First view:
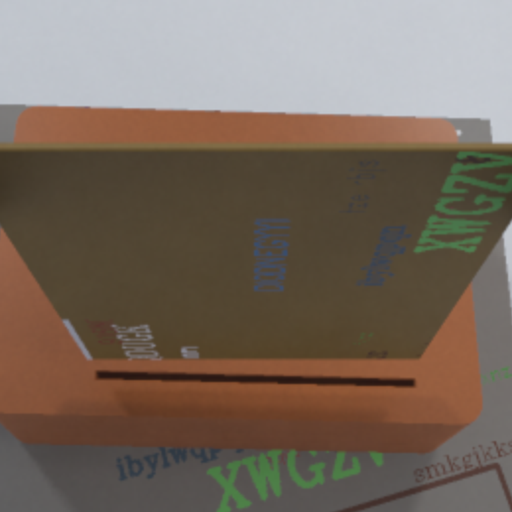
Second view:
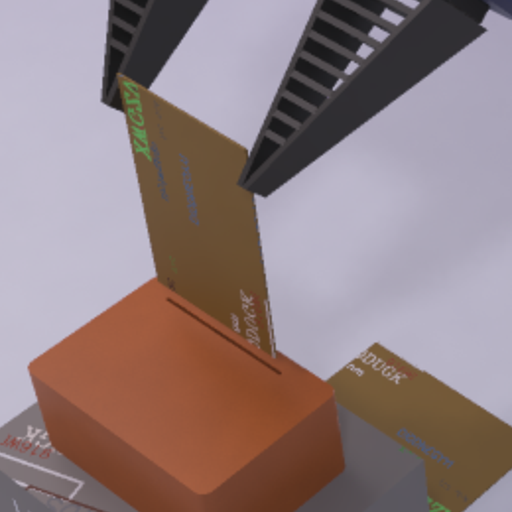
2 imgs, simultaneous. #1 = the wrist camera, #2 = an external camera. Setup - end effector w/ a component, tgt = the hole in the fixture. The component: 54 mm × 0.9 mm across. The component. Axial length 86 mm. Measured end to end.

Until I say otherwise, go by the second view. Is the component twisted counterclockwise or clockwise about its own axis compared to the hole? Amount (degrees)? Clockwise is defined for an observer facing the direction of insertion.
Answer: counterclockwise, 1°
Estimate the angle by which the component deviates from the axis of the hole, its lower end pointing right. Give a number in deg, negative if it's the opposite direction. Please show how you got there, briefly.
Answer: Lower end at [216, 318]
50 mm back along its center line: [196, 202]
If it were straight, that would be at [192, 200]
The difference has a component of 3.4 px right
At about 3.4 px/mm, that's 3.4 / 3.4 = 1.0 mm
Its back end leans asin(1.0 / 50) = 1° that way, so its lower end points left
Answer: -1
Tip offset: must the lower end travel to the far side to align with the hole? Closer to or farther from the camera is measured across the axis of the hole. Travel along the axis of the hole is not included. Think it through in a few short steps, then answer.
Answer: Lower end at [216, 318], hole at [222, 335]
Gap along the axis ≈ 9.1 mm
Pushed straight in, it lands at [220, 339]
Its miss has a component of 3.4 px to the near side
Scale that way ≈ 2.15 px/mm
Offset = 3.4 / 2.15 = 1.6 mm
Answer: yes
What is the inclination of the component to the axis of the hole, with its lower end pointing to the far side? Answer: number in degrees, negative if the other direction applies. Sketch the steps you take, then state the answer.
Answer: If it were straight, the component would be seen about 47° from end-on
It's seen about 45° from end-on
Its back end leans 47 - 45 = 2° to the near side, so its lower end points to the far side
Answer: +2
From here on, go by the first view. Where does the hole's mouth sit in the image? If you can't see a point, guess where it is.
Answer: [255, 378]
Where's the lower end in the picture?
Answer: [253, 356]
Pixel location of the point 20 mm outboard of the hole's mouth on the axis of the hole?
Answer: [260, 352]
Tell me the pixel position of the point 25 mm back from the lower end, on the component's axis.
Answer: [253, 318]
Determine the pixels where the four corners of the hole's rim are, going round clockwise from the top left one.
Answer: [102, 371], [408, 379], [408, 386], [101, 378]
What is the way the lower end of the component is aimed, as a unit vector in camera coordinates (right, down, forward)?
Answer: [0.00, 0.51, 0.86]
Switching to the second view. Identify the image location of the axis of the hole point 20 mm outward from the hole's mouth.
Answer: [213, 290]
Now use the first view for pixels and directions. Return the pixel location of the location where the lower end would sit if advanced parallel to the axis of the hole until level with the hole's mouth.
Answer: [251, 368]
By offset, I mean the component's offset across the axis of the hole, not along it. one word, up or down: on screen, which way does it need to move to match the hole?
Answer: down
